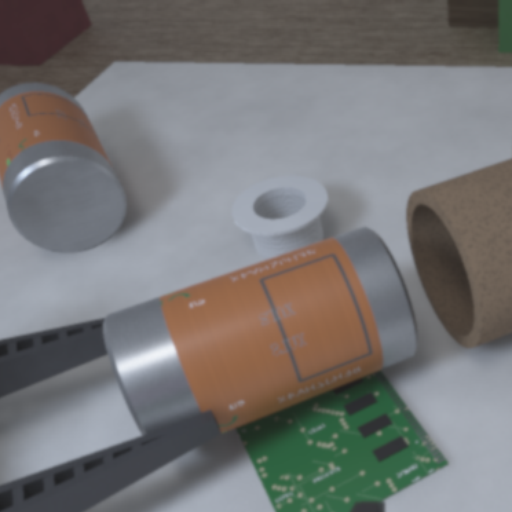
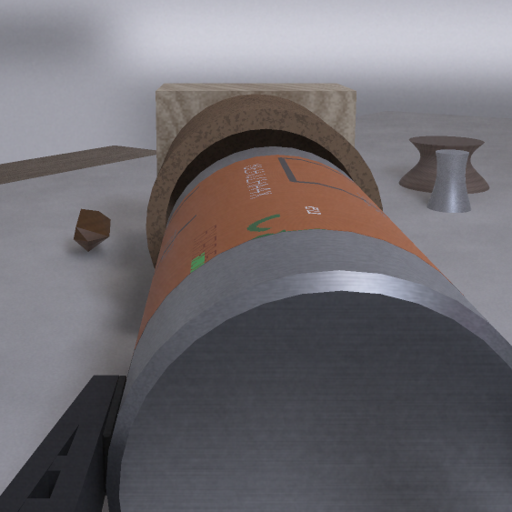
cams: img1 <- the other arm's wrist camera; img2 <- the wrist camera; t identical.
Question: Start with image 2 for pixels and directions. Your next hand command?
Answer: It's lined up and straight, so slide it straight in.
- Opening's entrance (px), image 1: (441, 271)
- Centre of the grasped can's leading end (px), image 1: (390, 291)
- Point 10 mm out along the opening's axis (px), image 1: (421, 278)
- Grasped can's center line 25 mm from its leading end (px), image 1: (337, 310)
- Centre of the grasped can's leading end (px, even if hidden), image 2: (270, 252)
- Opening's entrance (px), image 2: (264, 227)
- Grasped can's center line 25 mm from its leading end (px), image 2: (278, 280)
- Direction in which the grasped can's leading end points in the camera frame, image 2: [0.00, -0.19, 0.98]
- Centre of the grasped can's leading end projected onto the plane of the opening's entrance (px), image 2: (265, 229)
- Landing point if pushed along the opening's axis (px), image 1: (441, 272)
